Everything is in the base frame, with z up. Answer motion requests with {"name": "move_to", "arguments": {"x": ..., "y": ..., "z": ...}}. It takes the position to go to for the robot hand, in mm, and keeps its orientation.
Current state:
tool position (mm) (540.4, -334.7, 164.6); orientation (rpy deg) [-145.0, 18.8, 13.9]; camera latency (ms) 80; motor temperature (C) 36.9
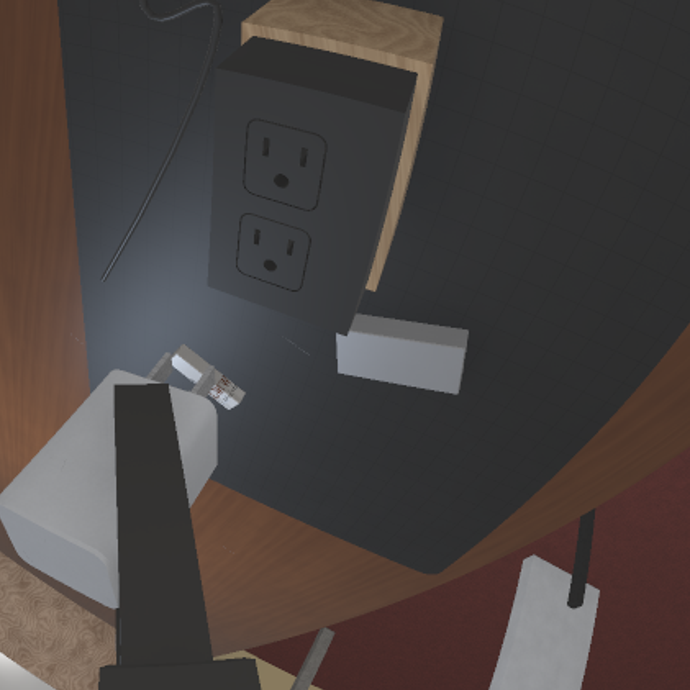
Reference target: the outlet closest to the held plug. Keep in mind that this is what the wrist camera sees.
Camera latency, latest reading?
80 ms

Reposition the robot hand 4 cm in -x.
{"name": "move_to", "arguments": {"x": 500.4, "y": -334.7, "z": 164.6}}
